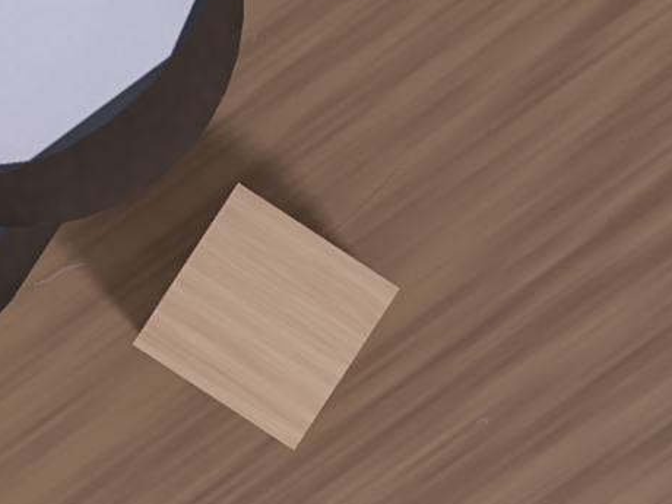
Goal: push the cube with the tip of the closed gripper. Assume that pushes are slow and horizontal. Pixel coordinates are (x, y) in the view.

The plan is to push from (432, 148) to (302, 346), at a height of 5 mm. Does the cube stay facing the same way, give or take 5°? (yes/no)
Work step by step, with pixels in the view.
In the view, it goes mostly down.
The center of mass is at (265, 317).
The push's line passes right of the center of mass.
Pushing down, right of the center of mass, turns it clockwise.
Answer: no
